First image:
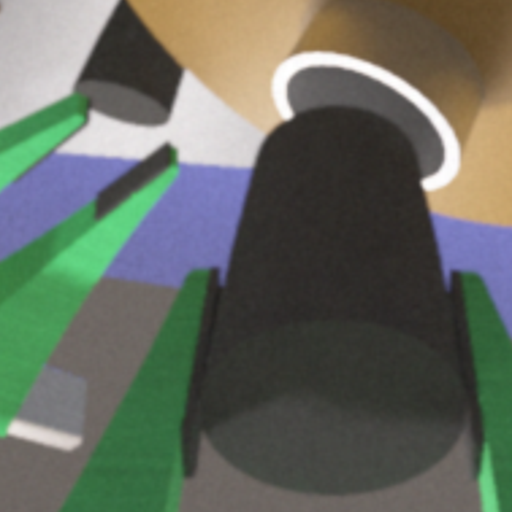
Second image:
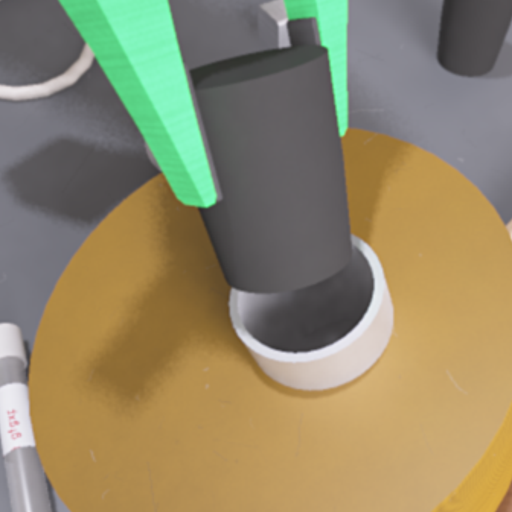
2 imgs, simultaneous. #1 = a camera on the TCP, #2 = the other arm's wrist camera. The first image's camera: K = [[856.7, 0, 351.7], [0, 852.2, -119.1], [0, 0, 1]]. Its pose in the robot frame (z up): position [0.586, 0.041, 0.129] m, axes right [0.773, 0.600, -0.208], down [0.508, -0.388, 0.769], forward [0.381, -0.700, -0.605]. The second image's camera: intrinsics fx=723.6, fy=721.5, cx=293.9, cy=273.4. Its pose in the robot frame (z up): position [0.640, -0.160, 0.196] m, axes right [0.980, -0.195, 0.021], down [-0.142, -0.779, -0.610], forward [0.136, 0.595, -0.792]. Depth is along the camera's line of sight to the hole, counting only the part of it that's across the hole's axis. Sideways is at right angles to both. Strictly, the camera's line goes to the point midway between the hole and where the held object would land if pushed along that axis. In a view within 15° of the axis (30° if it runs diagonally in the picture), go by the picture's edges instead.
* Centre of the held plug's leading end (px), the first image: (336, 171)
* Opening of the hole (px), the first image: (362, 125)
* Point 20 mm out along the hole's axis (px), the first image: (308, 230)
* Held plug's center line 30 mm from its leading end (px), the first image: (334, 344)
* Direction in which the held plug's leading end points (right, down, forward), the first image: [-0.01, -0.41, 0.91]
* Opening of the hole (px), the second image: (304, 290)
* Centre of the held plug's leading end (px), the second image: (288, 262)
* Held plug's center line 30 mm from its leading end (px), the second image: (253, 115)
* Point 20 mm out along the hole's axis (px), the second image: (278, 234)
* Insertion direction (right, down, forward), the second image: [0.26, 0.55, 0.80]
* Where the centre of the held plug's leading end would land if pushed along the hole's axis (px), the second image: (300, 288)
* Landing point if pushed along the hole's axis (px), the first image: (362, 121)
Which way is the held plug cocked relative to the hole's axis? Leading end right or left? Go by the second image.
Left
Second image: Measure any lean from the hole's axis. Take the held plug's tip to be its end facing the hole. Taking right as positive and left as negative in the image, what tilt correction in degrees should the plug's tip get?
11°
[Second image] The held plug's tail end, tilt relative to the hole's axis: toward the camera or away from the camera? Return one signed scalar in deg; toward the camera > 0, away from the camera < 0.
-28
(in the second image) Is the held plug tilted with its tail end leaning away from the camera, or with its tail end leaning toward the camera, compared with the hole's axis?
Away
